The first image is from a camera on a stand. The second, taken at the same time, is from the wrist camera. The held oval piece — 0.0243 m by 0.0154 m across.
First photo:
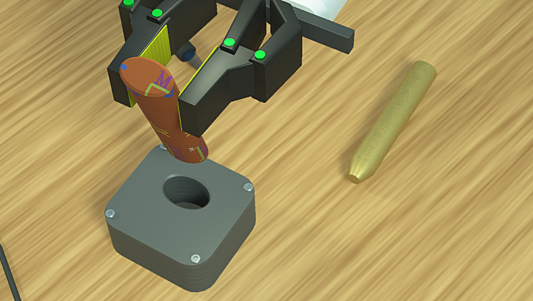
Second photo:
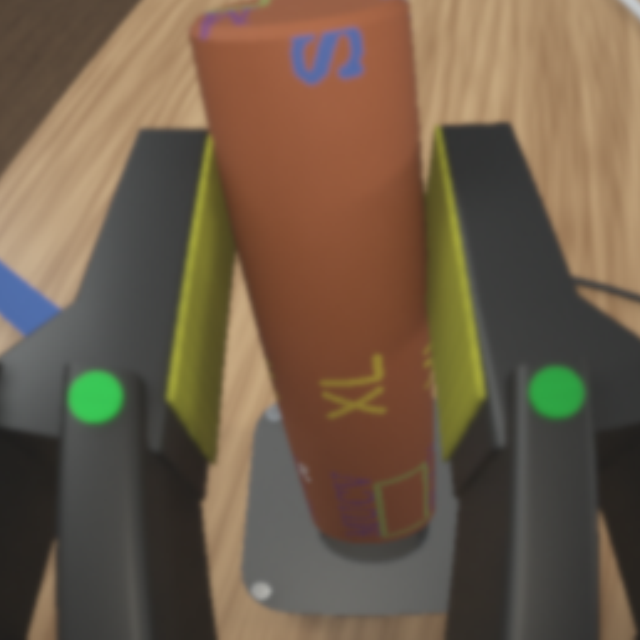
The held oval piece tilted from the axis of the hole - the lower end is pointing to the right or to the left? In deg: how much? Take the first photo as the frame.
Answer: right, 7°
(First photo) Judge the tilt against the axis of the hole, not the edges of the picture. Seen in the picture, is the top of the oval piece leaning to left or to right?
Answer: left
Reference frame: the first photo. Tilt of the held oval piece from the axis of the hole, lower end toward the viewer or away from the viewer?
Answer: away
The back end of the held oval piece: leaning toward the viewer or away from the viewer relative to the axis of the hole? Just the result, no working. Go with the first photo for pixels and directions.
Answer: toward
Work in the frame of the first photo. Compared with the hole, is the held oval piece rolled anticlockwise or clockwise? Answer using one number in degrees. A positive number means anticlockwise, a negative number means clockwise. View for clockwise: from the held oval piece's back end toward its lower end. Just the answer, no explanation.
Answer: 2
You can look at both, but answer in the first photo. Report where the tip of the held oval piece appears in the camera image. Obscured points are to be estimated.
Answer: (186, 147)
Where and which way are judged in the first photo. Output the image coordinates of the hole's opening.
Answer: (186, 191)
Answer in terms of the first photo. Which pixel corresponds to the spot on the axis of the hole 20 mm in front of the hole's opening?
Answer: (183, 169)
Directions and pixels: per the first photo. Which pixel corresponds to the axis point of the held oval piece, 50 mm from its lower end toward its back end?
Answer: (168, 116)
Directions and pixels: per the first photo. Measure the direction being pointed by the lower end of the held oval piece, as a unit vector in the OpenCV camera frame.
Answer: [0.09, 0.28, 0.96]
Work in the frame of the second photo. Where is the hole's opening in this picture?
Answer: (375, 528)
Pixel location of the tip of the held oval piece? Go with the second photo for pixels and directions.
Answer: (373, 513)
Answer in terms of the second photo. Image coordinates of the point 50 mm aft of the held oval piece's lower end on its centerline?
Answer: (348, 354)
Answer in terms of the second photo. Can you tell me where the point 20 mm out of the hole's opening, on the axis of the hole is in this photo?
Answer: (379, 515)
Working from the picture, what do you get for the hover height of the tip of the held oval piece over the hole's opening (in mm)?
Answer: 38.1 mm
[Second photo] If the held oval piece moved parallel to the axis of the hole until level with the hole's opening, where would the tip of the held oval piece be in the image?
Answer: (366, 537)
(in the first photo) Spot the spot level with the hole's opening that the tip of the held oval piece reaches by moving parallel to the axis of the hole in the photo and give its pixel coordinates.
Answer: (192, 189)
